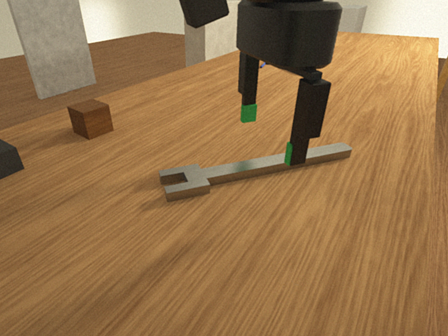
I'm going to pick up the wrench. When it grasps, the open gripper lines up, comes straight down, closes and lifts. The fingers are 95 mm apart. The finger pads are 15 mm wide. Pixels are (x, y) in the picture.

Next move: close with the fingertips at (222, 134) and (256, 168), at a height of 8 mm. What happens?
A finger hits the wrench on the way in.
